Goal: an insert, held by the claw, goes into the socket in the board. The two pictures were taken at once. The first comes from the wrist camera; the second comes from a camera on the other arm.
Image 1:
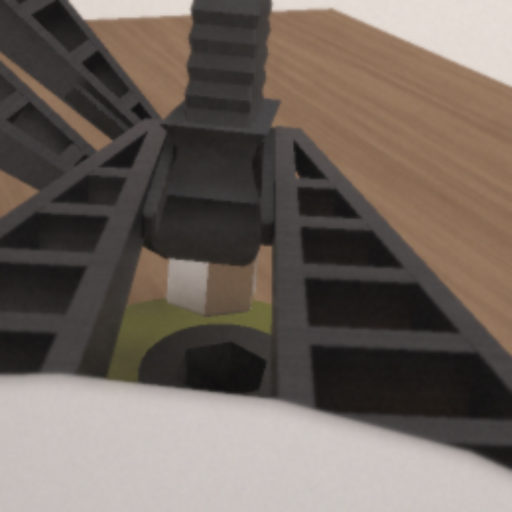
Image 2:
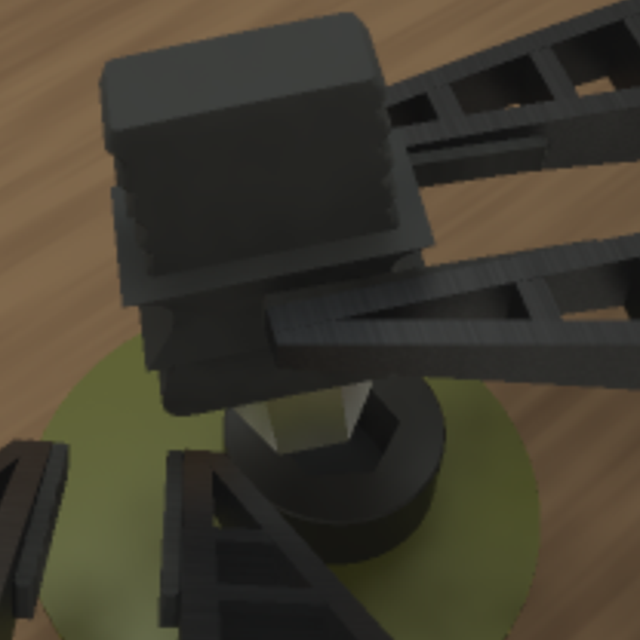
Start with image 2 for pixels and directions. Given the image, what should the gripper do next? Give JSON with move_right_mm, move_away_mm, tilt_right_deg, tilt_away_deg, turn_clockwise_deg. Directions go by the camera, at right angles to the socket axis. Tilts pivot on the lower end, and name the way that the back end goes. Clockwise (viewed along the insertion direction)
{"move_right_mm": 4.4, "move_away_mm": 4.4, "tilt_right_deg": 8, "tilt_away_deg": 1, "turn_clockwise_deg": 4}
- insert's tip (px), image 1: x=211, y=298
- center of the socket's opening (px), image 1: x=221, y=369
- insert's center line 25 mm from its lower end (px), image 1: x=221, y=174
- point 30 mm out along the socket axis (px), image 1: x=229, y=229
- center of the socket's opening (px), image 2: x=335, y=425
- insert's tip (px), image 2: x=304, y=400
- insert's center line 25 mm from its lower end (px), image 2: x=280, y=282
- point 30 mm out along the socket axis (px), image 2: x=347, y=292
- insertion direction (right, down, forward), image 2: [0.01, 0.54, 0.84]
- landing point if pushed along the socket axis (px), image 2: x=301, y=449
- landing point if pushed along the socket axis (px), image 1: x=209, y=351
